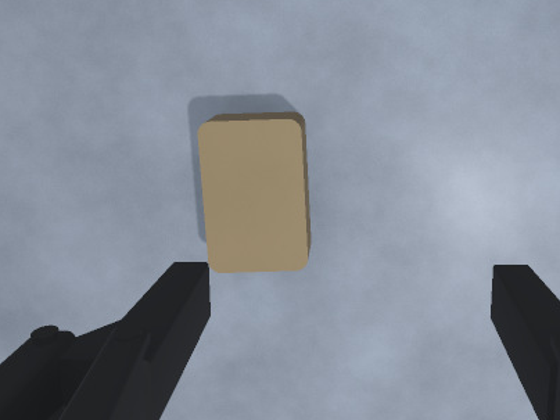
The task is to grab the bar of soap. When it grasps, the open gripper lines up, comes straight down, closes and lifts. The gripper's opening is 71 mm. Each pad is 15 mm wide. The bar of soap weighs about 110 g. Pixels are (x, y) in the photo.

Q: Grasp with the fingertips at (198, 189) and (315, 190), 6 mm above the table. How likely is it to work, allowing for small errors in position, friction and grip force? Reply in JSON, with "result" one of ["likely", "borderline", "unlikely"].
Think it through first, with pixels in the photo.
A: Way in: clear.
The fingers overlap it by 20 mm from their tips.
Width at the pads: 58 mm
Once gripped, the pads press on it head-on.
Weight: about 110 g
Center of mass: (257, 191), 2 mm horizontally from the middle of where it's gripped
The pads can hold that.
Answer: {"result": "likely"}
